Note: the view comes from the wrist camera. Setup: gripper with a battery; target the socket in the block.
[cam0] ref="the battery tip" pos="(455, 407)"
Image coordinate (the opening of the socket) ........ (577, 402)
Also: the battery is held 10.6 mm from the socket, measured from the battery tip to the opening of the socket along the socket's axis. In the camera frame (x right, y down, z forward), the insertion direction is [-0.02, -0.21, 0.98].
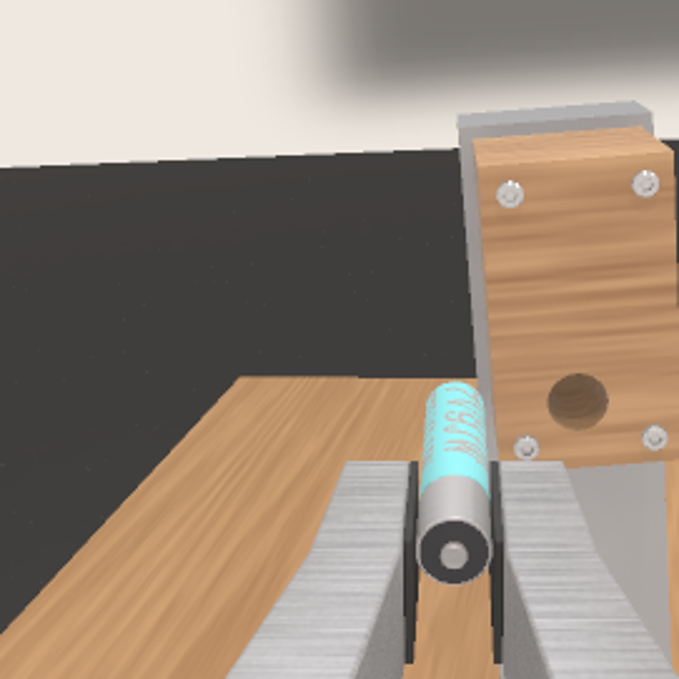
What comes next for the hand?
Shift the battery 22.7 mm right and 8.4 mm farther from the camera. Then slide it straight in.
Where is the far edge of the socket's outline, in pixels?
(582, 429)
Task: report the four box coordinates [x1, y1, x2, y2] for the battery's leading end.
[427, 382, 482, 433]
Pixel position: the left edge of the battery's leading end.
(427, 412)
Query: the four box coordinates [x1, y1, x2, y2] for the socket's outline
[547, 373, 608, 430]
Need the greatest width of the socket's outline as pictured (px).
61 px
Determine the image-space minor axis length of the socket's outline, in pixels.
56 px
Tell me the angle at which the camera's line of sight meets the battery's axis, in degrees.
26 degrees
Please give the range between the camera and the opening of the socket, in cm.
19.1 cm
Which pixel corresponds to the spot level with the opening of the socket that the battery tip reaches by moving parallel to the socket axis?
(454, 383)
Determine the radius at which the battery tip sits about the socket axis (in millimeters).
24.2 mm
